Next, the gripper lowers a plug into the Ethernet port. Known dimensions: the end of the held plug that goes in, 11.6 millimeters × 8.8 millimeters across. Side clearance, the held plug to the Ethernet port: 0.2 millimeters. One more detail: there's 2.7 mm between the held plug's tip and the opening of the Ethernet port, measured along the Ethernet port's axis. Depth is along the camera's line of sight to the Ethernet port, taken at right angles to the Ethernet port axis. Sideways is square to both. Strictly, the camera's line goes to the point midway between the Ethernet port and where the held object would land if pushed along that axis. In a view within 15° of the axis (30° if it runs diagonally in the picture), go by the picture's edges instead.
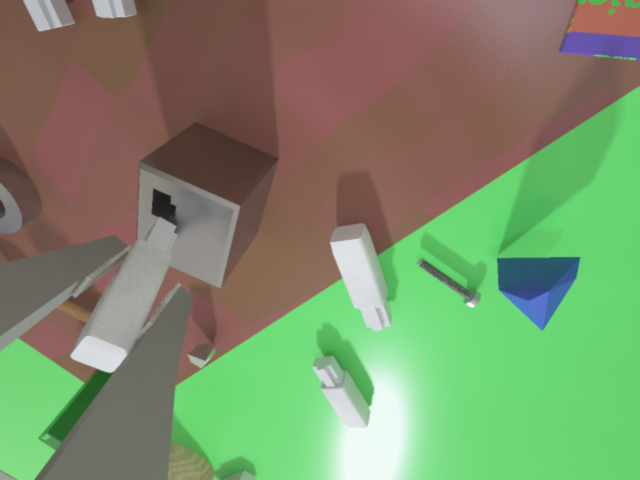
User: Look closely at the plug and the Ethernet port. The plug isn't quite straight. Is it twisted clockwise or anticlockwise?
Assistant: clockwise
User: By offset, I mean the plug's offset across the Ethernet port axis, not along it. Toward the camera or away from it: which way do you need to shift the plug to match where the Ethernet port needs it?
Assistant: Toward
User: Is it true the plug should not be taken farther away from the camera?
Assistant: Yes
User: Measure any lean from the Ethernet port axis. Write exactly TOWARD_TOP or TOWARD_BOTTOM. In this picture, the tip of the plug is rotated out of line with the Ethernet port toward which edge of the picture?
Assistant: TOWARD_TOP
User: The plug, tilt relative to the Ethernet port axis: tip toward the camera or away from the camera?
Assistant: away
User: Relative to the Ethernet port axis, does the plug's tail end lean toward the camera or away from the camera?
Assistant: toward
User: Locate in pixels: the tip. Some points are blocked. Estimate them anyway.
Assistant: [160, 230]
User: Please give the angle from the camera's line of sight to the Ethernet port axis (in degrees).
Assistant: 48
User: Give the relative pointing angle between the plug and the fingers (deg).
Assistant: 24
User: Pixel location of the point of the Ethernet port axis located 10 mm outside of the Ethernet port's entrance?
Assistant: [144, 220]
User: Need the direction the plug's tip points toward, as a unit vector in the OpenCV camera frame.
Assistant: [0.02, -0.65, 0.76]
